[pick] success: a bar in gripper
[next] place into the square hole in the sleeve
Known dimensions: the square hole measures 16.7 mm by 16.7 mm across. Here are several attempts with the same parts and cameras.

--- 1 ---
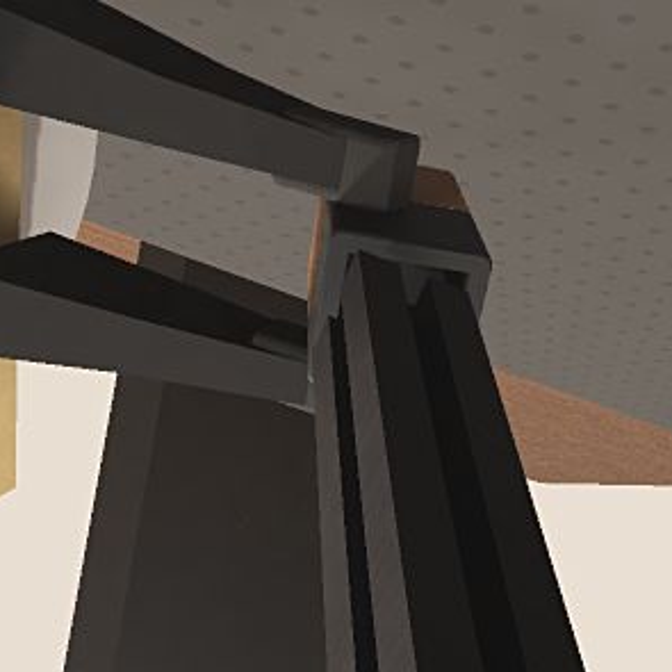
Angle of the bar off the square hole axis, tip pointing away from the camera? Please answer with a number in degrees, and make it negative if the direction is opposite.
-6
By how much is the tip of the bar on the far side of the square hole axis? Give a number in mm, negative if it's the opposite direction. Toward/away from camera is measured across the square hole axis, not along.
-4.5
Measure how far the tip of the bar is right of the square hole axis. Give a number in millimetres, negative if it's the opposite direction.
-1.2
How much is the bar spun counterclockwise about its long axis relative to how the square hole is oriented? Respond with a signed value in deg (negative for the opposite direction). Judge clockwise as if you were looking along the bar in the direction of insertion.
-13
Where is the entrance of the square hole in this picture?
(398, 321)
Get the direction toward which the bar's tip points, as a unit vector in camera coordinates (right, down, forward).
[-0.08, -0.61, 0.79]

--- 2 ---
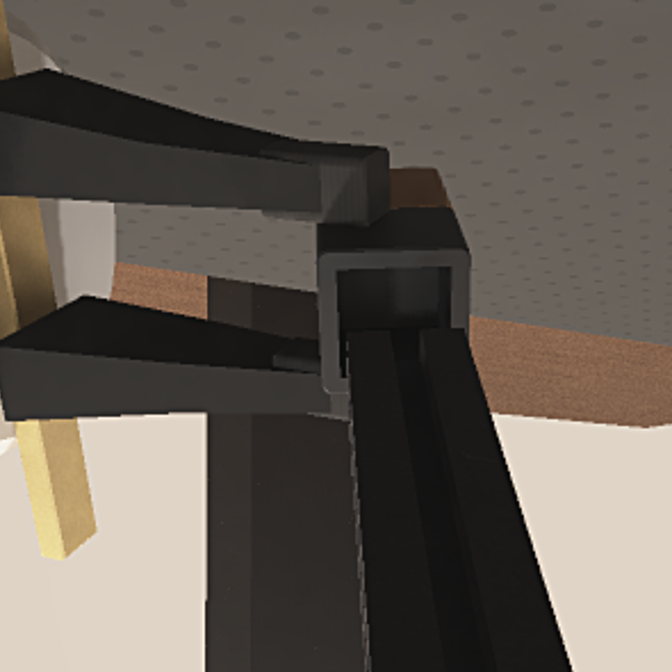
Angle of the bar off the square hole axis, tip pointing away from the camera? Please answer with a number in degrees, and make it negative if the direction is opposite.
0
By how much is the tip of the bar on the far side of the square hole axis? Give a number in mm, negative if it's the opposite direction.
0.0
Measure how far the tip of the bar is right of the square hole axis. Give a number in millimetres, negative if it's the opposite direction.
0.0
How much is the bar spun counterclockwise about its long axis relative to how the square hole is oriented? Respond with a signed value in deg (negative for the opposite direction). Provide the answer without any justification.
0
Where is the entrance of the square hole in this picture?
(394, 323)
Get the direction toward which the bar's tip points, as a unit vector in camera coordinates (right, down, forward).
[-0.07, -0.53, 0.85]

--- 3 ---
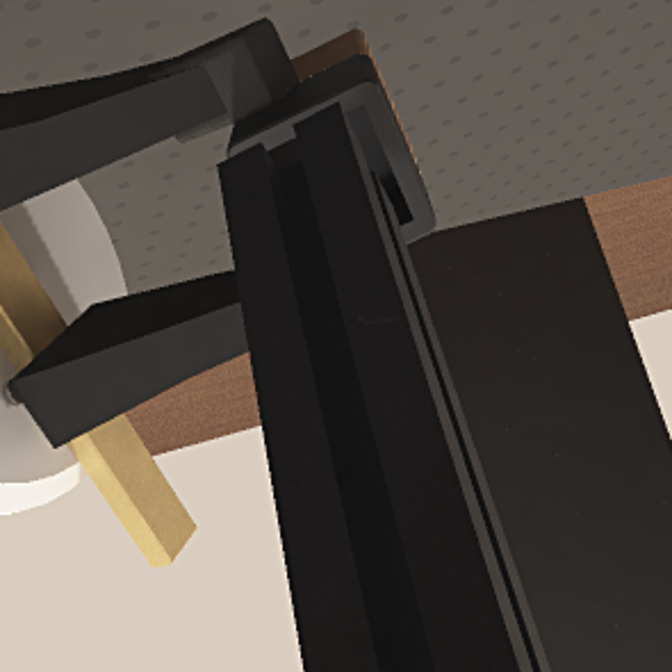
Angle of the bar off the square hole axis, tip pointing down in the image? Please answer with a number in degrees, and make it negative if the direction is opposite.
-18
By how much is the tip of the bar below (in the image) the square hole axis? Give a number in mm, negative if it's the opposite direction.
-6.9
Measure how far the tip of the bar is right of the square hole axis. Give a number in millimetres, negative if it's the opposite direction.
-3.2
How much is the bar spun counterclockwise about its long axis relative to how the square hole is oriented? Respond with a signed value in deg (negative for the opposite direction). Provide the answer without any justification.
2
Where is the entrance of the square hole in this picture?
(333, 190)
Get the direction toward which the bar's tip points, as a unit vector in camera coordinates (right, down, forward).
[-0.19, -0.75, 0.63]

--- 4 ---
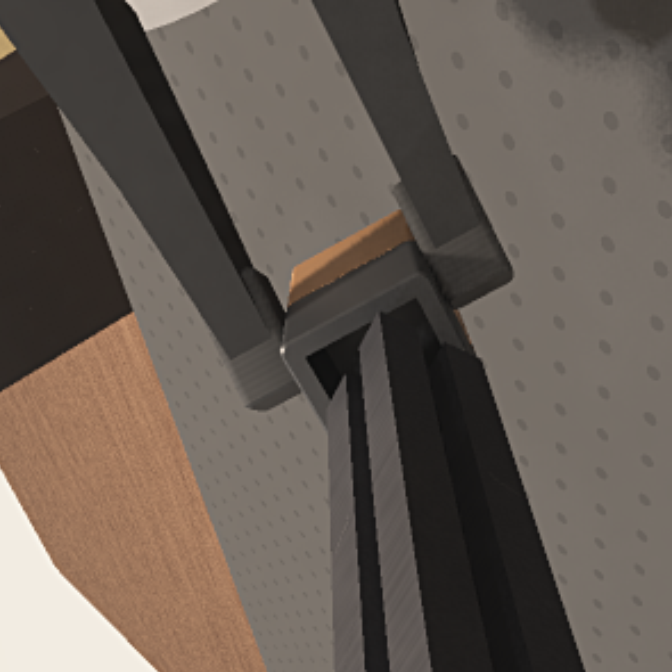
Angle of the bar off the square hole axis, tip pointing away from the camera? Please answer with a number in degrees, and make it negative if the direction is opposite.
-6
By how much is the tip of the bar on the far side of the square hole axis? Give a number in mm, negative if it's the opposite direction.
-0.6
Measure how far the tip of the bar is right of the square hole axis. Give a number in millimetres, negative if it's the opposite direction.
1.7
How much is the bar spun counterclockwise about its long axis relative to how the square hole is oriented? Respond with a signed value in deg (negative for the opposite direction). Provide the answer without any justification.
35
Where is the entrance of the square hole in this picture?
(389, 381)
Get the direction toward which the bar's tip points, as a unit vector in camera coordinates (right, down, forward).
[-0.07, -0.53, 0.85]
